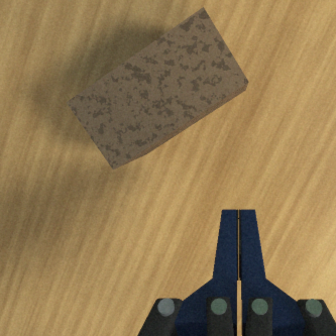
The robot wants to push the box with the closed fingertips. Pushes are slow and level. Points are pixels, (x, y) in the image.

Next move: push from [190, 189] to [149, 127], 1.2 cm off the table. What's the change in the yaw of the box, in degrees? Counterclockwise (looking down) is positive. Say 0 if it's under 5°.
-23
